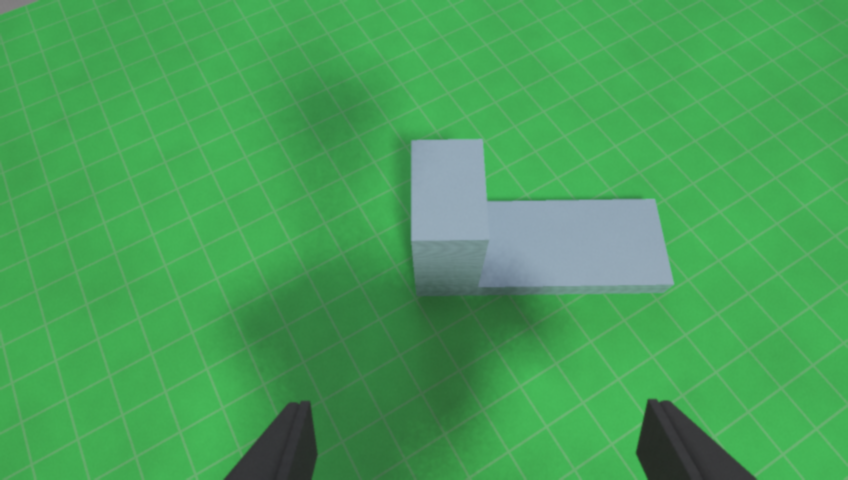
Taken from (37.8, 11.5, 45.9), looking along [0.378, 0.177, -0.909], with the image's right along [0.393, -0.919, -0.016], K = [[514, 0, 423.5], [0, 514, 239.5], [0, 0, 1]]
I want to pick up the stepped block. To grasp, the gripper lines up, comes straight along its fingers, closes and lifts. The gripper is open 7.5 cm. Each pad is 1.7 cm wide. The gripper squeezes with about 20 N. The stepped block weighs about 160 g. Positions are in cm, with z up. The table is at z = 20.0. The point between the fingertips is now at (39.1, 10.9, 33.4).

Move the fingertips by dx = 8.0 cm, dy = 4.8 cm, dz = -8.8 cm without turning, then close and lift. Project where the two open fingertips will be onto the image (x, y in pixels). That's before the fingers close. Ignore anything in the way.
(345, 230) and (507, 229)

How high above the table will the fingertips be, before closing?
4.6 cm

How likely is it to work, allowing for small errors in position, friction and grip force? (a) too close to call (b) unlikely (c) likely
c
